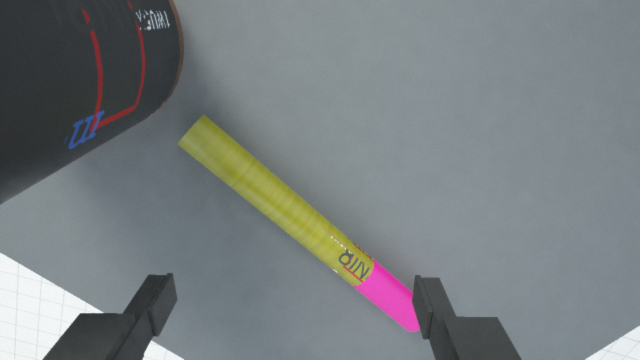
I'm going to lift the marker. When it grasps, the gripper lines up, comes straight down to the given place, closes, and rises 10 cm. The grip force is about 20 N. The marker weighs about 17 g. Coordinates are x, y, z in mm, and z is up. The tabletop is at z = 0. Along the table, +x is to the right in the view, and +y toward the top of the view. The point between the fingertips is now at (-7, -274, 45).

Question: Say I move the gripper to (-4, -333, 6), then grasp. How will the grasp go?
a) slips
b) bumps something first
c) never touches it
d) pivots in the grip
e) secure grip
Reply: b

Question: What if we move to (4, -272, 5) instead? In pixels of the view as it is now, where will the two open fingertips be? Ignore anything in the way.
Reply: (231, 226) and (420, 228)

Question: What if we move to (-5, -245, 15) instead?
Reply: (198, 182) and (410, 183)

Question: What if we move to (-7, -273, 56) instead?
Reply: (164, 305) and (420, 307)

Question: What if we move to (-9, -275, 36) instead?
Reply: (180, 274) and (404, 276)
